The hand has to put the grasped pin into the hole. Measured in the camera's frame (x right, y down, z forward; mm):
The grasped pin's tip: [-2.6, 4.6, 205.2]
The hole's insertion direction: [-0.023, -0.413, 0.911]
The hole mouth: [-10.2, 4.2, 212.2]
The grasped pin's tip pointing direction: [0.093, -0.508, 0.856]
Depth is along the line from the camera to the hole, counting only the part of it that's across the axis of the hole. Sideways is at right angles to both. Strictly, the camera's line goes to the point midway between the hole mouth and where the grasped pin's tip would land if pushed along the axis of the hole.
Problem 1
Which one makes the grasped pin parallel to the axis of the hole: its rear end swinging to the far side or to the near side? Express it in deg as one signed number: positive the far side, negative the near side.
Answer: -6.5
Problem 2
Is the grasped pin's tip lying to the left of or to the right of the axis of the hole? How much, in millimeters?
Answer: 7.4 mm right
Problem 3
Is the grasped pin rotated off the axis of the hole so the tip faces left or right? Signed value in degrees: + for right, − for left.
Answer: 6.5
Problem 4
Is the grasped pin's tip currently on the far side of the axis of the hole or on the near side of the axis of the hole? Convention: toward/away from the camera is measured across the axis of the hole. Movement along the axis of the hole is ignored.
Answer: Near side
